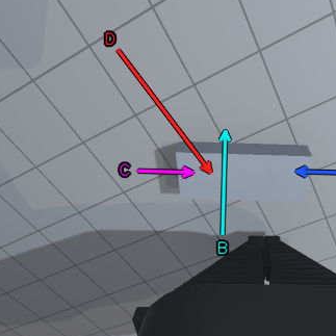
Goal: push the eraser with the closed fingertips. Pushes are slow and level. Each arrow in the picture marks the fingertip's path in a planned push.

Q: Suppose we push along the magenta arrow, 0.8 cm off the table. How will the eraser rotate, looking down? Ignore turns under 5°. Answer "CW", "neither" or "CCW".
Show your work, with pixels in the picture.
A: The push goes from [138, 170] to [192, 172].
In the picture, it goes mostly right.
The center of mass is at [243, 172].
The push's line passes through the center of mass.
Pushing right, through the center of mass, slides it with almost no turn.
Answer: neither
